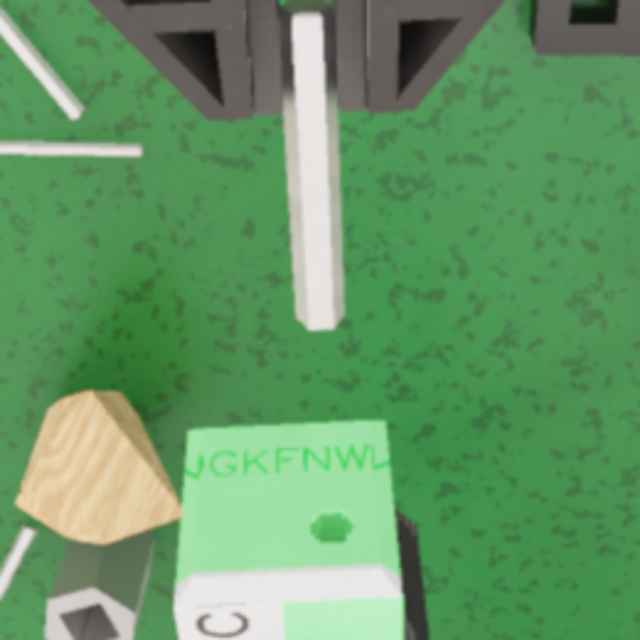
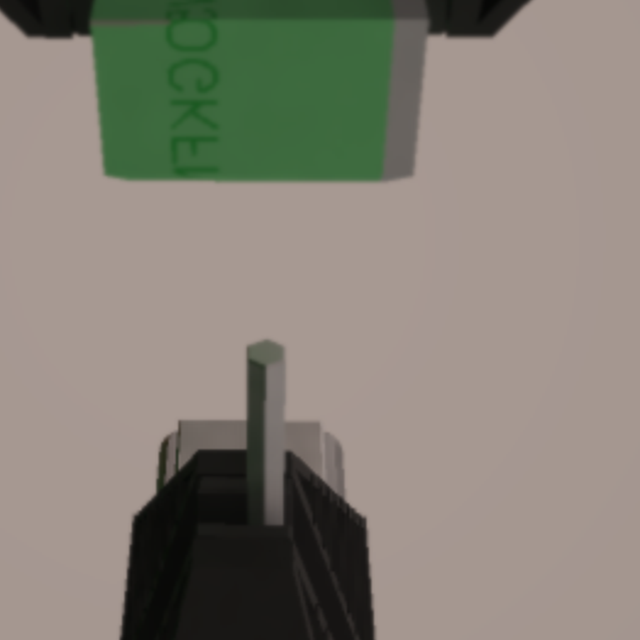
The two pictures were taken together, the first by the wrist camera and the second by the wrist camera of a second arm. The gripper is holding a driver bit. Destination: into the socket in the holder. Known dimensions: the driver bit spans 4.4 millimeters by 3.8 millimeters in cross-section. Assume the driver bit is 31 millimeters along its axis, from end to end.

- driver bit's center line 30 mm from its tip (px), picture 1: (305, 13)
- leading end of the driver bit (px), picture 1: (320, 318)
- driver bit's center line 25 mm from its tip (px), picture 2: (265, 520)
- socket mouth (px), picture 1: (331, 526)
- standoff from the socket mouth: 23.6 mm
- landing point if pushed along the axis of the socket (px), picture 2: (268, 150)
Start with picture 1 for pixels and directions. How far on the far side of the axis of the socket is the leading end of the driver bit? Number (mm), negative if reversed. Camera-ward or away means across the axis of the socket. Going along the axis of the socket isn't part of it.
3.9
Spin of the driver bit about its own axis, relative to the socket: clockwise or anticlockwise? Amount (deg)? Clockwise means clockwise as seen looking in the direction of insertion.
anticlockwise, 2°
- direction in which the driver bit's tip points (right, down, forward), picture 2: [-0.02, -0.79, -0.61]
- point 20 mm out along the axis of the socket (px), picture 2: (307, 324)
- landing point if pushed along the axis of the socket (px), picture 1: (330, 498)
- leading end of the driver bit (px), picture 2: (266, 352)
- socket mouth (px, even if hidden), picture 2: (314, 150)
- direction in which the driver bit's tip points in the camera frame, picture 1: [0.04, 0.78, 0.62]
